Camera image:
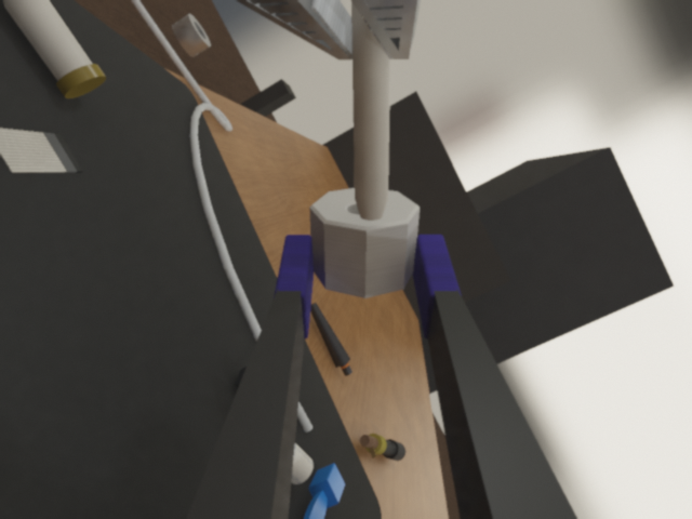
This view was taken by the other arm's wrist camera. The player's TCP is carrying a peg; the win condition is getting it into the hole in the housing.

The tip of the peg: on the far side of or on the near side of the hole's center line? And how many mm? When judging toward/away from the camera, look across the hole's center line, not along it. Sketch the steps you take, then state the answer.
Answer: Tip at (371, 216), hole at (363, 207)
Gap along the axis ≈ 3.7 mm
Pushed straight in, it lands at (370, 227)
Its miss has a component of 19.5 px to the near side
Scale that way ≈ 1.24 px/mm
Offset = 19.5 / 1.24 = 15.7 mm
Answer: near side, 15.7 mm
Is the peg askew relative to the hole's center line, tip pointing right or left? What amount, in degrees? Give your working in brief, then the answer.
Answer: Tip at (371, 216)
30 mm back along its center line: (371, 113)
If it were straight, that would be at (374, 114)
The difference has a component of 2.9 px left
At about 3.67 px/mm, that's 2.9 / 3.67 = 0.8 mm
Its tail end leans asin(0.8 / 30) = 2° that way, so its tip points right
Answer: right, 2°
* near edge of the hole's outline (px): (362, 214)
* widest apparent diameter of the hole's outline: 32 px
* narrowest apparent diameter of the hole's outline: 12 px
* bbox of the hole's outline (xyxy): [346, 201, 379, 214]
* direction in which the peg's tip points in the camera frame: [0.02, 0.90, 0.43]
